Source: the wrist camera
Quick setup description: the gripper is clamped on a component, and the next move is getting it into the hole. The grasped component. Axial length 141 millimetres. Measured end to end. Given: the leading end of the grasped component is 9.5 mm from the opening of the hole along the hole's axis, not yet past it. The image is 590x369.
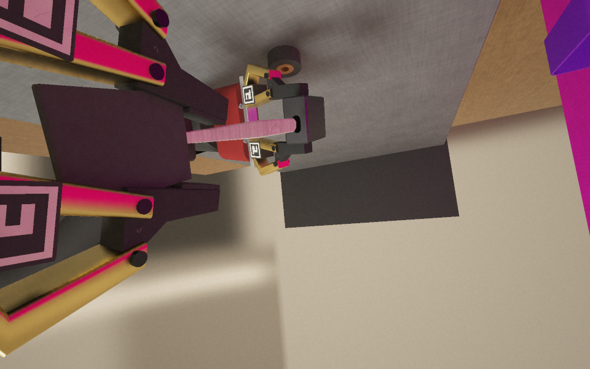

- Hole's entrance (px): [296, 124]
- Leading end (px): [294, 124]
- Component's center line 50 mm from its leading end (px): [258, 129]
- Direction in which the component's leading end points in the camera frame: [0.39, -0.25, 0.89]
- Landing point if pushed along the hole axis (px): [300, 123]
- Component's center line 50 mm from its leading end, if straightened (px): [258, 130]

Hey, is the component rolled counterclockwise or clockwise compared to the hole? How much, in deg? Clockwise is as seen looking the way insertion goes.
Clockwise, 3.9 deg

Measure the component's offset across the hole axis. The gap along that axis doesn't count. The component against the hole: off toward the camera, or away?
toward the camera

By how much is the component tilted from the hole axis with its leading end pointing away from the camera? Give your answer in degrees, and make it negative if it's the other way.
0.5

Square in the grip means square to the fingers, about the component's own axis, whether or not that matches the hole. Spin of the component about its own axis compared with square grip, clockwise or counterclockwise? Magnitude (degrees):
Counterclockwise, 0.2 deg
